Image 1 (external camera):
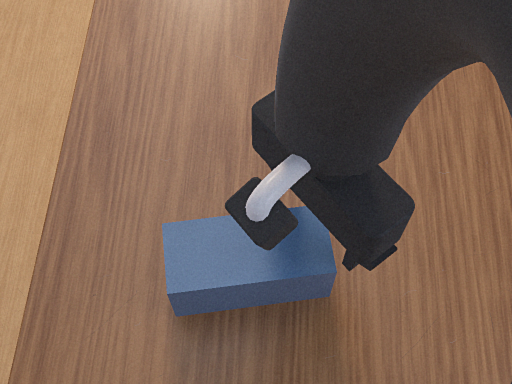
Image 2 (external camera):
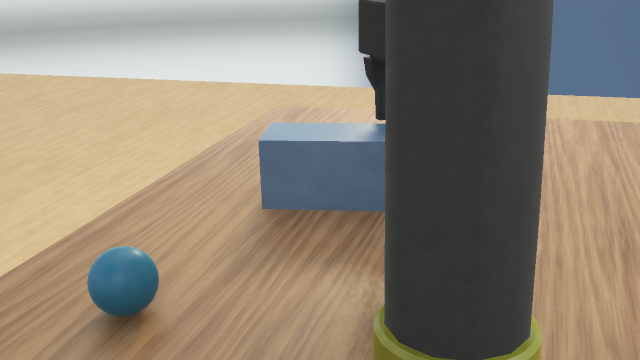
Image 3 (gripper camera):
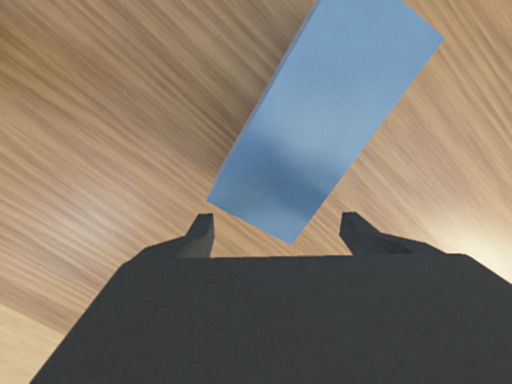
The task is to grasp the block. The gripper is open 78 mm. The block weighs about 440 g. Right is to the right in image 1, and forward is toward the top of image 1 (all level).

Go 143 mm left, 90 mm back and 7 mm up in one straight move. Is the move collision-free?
No.
